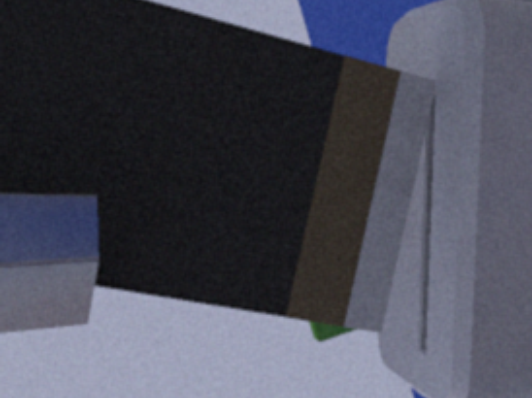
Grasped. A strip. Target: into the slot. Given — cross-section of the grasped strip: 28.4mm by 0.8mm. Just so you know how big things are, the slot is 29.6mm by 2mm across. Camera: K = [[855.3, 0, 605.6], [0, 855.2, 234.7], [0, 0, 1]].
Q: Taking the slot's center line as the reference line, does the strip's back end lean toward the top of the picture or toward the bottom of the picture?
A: up
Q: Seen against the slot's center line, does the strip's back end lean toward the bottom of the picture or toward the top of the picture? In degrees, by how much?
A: 12 degrees up
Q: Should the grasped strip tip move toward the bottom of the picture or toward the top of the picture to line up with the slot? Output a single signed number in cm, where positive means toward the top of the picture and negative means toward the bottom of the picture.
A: -0.2
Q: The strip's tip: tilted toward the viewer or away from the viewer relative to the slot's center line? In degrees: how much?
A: 11 degrees toward
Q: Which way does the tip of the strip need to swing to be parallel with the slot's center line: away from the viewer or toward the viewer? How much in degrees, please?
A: 11 degrees away
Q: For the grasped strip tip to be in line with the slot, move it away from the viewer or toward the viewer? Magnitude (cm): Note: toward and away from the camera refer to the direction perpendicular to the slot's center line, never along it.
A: 0.2 cm away
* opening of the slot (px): (426, 223)
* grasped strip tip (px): (408, 206)
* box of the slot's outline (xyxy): [418, 92, 434, 352]
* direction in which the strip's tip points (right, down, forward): [0.90, 0.21, 0.38]
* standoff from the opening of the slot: 0.3 cm
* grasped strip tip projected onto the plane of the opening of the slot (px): (434, 206)
